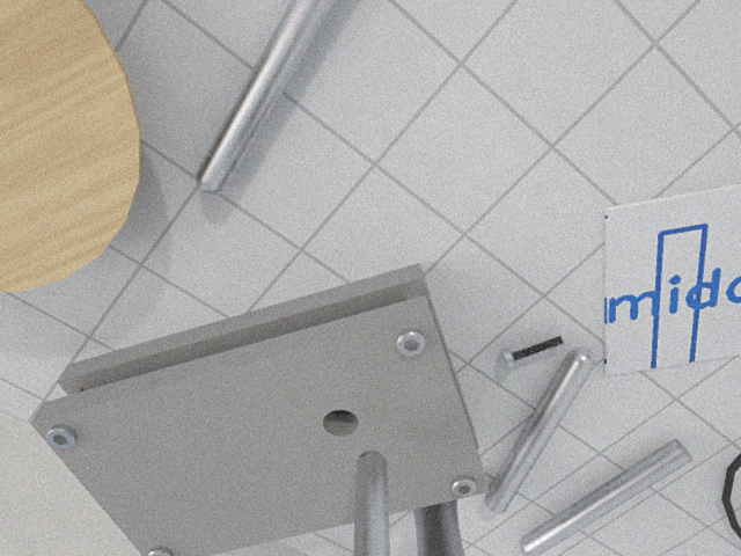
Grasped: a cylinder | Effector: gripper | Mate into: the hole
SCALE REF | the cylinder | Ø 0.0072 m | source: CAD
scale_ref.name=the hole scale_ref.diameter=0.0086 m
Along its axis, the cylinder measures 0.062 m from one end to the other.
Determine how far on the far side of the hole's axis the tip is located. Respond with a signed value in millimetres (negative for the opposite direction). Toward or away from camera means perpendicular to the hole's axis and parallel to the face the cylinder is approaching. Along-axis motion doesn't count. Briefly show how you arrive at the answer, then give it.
Tip at (371, 454), hole at (340, 423)
Gap along the axis ≈ 7.3 mm
Pushed straight in, it lands at (371, 430)
Its miss has a component of 7.5 px to the far side
Scale that way ≈ 3.06 px/mm
Offset = 7.5 / 3.06 = 2.5 mm
Answer: 2.5

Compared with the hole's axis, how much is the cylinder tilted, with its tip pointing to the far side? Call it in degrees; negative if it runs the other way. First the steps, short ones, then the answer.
If it were straight, the cylinder would be seen about 47° from end-on
It's seen about 51° from end-on
Its tail end leans 51 - 47 = 4° to the far side, so its tip points to the near side
Answer: -4
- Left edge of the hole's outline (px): (322, 423)
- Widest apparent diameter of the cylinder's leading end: 14 px
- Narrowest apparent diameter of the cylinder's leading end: 9 px
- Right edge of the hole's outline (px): (358, 423)
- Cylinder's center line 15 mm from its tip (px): (371, 512)
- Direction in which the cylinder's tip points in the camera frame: [0.00, -0.57, 0.82]
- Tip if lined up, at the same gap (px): (339, 446)
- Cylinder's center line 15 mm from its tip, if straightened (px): (372, 509)
